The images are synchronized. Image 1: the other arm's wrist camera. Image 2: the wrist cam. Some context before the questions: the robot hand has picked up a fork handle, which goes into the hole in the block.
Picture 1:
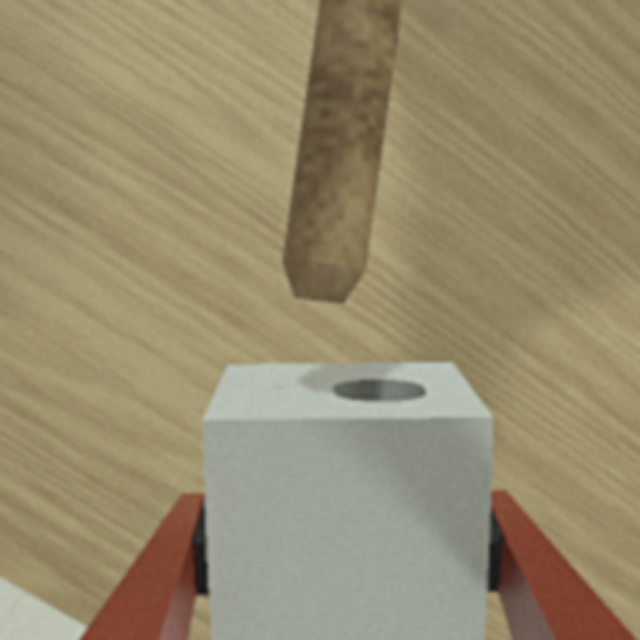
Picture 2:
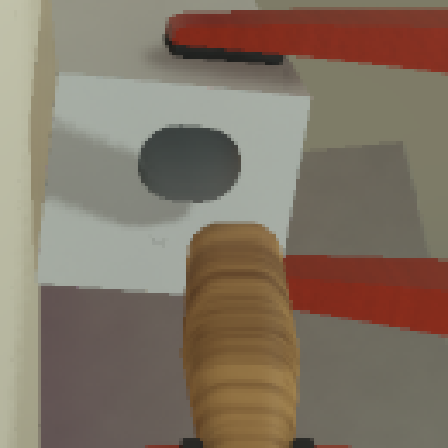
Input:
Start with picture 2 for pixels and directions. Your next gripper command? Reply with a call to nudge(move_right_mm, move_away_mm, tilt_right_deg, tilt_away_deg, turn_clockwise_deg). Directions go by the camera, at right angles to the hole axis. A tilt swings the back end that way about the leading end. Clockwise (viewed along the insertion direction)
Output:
nudge(-2.3, -9.2, 4, 11, 7)
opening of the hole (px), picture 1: [379, 389]
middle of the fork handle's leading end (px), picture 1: [318, 300]
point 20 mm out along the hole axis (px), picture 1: [379, 228]
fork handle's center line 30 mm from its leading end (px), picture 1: [353, 53]
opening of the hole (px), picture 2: [189, 164]
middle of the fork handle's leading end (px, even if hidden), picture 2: [233, 248]
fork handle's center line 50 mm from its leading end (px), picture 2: [241, 361]
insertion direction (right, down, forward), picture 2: [-0.12, -0.51, 0.85]
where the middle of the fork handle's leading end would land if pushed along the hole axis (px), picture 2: [223, 216]
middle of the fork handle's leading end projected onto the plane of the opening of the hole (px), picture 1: [319, 400]
